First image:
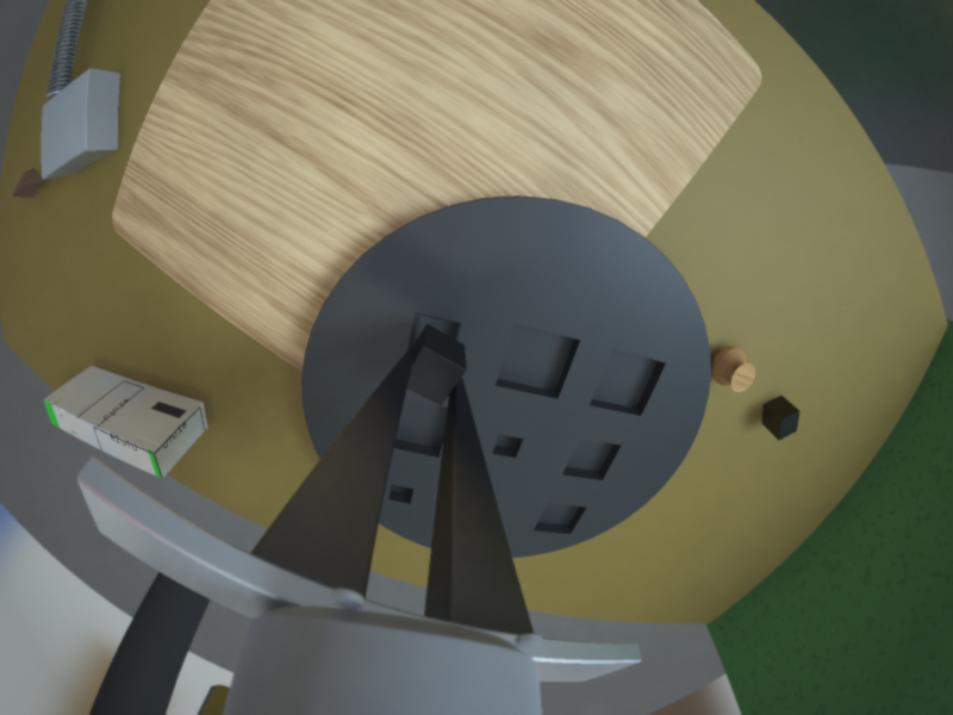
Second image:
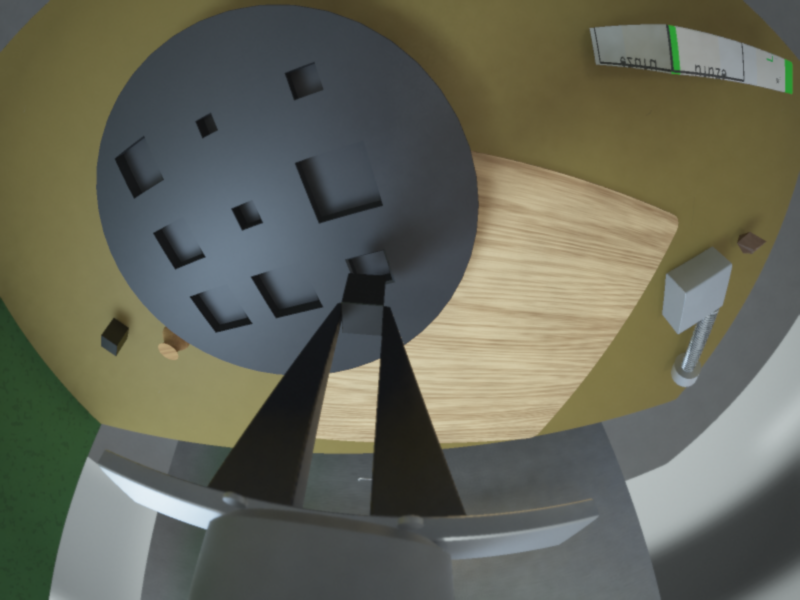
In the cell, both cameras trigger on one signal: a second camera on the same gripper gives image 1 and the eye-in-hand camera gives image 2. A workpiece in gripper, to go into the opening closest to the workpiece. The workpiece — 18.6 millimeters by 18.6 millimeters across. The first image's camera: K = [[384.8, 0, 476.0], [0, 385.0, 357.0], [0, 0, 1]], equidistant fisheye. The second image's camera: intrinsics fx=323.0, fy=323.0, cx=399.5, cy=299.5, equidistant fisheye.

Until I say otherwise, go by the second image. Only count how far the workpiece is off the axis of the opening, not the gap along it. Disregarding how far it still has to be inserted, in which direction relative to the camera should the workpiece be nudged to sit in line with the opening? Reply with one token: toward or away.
toward

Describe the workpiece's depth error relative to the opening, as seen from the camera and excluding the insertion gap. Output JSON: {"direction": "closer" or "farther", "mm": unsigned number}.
{"direction": "farther", "mm": 1}

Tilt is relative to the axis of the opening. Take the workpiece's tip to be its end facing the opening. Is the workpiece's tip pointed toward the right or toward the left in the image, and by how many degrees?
Toward the right, 3°

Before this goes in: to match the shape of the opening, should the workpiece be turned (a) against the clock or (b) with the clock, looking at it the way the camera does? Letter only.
a

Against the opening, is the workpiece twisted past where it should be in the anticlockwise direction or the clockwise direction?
clockwise

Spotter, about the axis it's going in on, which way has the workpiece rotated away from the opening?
Clockwise

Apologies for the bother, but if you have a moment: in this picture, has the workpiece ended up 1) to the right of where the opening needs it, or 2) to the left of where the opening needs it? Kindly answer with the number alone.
2

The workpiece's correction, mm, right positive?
1 mm

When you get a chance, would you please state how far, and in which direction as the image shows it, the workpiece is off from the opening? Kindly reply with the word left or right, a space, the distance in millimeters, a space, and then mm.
left 1 mm
